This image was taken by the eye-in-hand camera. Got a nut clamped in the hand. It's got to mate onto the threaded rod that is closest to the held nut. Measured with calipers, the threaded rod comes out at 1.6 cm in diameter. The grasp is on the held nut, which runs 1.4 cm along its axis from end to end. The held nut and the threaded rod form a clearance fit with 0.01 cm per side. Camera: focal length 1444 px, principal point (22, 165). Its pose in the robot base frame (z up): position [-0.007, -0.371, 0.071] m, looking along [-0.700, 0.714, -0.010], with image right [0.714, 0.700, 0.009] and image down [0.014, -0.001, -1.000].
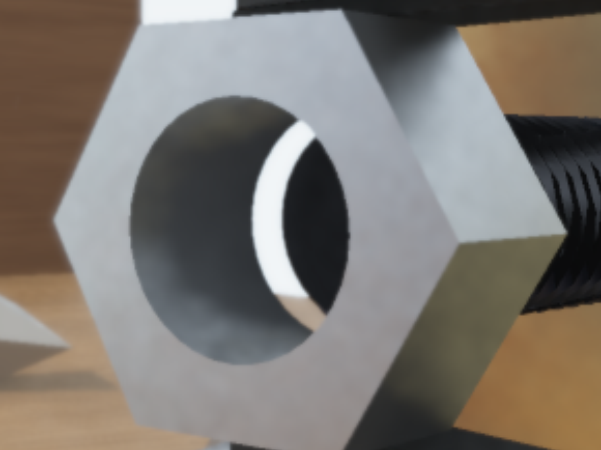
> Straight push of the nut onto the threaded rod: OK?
Yes. It's lined up and straight, so guide it straight on.
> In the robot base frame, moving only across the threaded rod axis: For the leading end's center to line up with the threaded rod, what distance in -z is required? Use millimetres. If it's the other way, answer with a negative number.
0.0
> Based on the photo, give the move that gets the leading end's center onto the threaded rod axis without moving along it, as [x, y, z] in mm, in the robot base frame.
[-0.1, 0.0, 0.0]
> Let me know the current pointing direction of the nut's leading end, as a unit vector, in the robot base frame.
[0.00, 1.00, 0.00]
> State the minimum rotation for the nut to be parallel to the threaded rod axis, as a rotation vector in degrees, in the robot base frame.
[0, 0, 0]
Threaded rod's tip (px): (371, 221)
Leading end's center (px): (353, 223)
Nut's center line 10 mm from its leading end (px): (267, 228)
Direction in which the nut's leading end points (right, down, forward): [0.70, 0.00, 0.71]
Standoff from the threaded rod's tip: 2.4 mm
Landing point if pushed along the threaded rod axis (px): (372, 222)
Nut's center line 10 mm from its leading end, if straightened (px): (266, 227)
